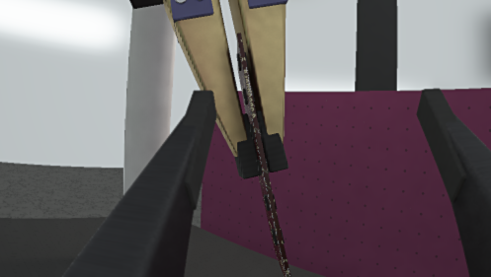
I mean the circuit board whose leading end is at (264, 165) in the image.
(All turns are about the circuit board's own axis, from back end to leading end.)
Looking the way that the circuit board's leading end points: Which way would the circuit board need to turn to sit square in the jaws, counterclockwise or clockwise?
Clockwise
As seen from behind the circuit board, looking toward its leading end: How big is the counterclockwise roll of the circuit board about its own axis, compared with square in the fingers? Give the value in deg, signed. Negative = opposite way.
2
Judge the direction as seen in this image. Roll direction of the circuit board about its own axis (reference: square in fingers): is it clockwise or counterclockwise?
Clockwise
